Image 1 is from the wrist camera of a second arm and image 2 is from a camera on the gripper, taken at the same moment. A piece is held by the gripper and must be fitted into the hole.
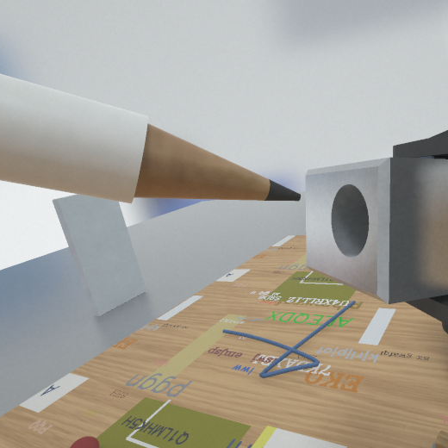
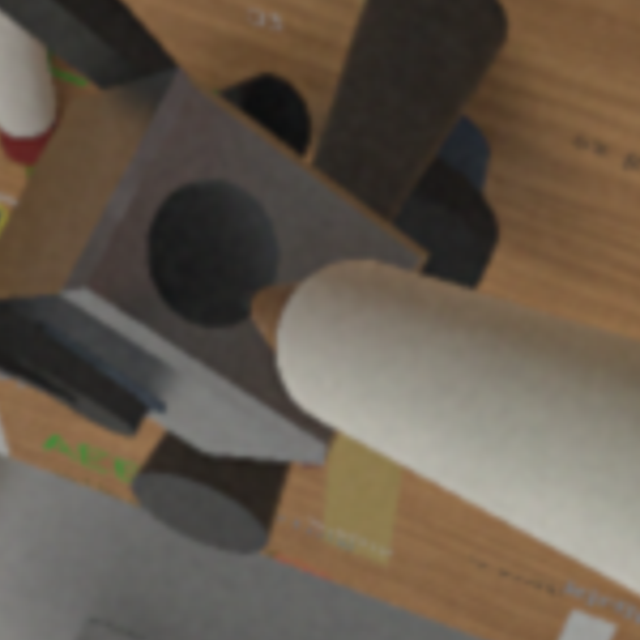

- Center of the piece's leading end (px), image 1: (299, 197)
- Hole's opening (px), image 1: (348, 221)
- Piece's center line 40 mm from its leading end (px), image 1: (52, 140)
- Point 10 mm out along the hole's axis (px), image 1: (303, 223)
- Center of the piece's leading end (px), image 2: (248, 298)
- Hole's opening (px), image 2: (214, 254)
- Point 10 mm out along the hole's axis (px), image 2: (260, 249)
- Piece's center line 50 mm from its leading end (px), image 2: (462, 388)
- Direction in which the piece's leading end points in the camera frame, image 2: [-0.38, -0.27, 0.88]
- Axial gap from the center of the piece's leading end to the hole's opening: 10.5 mm
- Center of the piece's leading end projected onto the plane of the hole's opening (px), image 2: (200, 301)
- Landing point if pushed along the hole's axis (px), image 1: (345, 196)
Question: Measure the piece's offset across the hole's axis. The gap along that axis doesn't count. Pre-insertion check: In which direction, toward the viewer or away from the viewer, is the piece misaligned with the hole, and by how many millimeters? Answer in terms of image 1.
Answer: Away from the viewer, 0.8 mm
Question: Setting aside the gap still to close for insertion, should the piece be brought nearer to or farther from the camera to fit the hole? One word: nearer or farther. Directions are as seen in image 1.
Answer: nearer
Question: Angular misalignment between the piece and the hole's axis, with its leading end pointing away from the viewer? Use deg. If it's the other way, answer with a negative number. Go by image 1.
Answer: +4
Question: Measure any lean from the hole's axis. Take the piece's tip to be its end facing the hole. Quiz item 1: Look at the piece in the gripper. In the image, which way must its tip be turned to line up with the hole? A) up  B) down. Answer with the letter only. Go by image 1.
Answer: A
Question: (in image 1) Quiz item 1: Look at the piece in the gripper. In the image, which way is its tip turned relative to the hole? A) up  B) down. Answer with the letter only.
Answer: B
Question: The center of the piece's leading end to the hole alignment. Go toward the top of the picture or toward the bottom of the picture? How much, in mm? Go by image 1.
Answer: Down, 5.0 mm
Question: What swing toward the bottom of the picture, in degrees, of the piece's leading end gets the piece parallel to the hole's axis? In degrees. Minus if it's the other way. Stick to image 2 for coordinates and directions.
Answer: +8
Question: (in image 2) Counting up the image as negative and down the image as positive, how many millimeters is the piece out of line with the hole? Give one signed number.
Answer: +4.6 mm
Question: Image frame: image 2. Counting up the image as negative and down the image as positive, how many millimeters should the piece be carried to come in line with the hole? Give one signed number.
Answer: -4.6 mm
